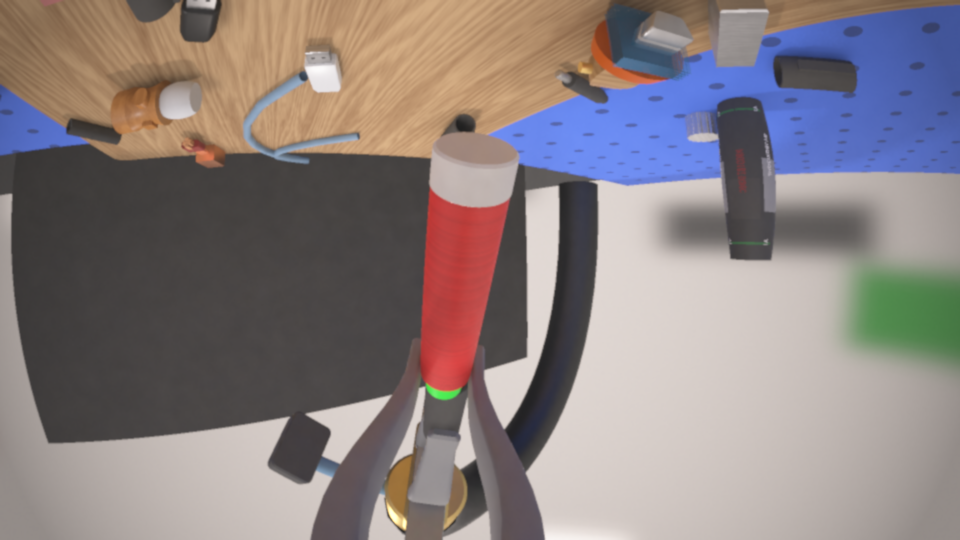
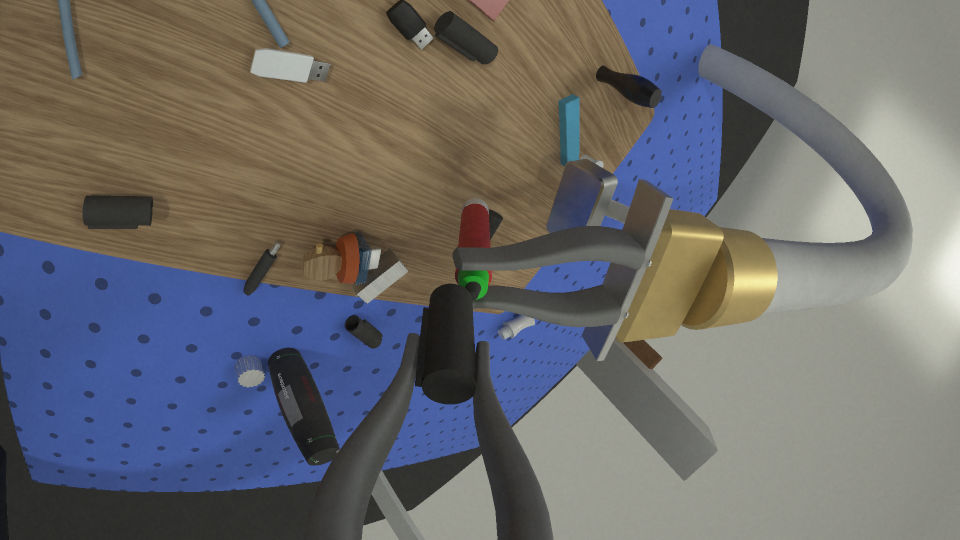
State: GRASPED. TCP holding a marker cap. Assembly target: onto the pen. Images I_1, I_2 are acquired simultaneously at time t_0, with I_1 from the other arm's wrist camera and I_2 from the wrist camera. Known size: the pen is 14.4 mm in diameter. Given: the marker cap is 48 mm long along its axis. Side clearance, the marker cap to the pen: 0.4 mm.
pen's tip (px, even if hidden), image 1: [442, 392]
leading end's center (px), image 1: [448, 376]
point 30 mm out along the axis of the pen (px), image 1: [438, 424]
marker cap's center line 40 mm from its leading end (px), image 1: [442, 422]
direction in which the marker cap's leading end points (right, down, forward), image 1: [0.15, -0.78, -0.61]
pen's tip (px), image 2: [472, 296]
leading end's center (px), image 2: [451, 300]
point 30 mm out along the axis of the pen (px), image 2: [471, 343]
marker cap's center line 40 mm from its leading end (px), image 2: [449, 370]
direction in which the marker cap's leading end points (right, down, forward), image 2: [-0.05, -0.53, 0.85]
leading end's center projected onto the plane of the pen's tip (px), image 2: [451, 296]
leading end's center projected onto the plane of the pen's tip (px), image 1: [449, 372]
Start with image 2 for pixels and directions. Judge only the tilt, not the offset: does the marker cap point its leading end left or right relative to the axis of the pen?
left
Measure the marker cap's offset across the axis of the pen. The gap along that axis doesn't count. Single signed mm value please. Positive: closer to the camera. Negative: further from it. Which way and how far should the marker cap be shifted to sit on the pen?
1.2
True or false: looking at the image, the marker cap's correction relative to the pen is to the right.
True
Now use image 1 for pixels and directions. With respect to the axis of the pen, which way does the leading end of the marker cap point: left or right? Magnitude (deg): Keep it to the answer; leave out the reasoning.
0 deg
